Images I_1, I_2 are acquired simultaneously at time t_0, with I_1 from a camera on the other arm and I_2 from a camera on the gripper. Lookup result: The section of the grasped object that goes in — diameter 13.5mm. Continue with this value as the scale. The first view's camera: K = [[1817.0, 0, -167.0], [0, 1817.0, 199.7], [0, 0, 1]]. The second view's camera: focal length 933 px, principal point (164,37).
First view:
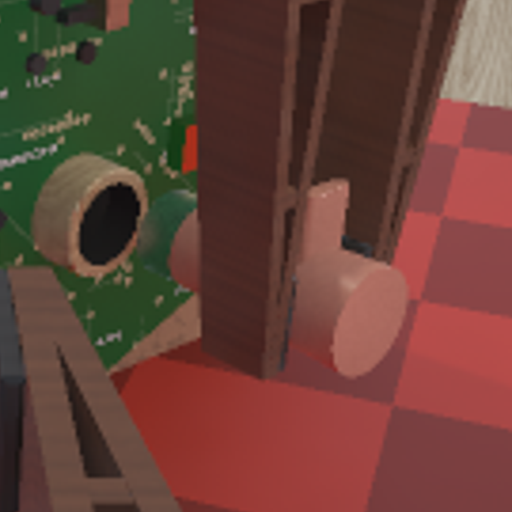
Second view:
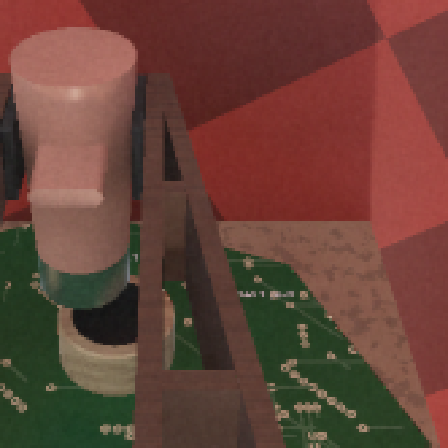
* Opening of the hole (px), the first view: (109,224)
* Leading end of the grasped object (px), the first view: (165,229)
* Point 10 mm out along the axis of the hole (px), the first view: (157,246)
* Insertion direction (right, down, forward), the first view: [-0.62, -0.33, 0.71]
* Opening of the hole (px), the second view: (116,312)
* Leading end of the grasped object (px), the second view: (84,278)
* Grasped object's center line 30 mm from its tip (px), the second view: (76,108)
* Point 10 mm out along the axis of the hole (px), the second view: (114,262)
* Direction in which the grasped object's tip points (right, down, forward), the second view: [0.00, 0.89, 0.46]
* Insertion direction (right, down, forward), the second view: [0.00, 0.89, 0.46]
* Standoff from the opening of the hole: 7.5 mm
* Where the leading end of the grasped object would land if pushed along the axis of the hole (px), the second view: (86,316)
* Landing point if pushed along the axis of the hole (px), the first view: (129,213)
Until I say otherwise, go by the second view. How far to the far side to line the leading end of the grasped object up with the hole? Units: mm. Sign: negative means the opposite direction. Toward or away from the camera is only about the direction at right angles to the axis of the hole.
0.3
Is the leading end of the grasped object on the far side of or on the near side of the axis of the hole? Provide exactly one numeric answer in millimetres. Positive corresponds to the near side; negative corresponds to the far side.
0.3
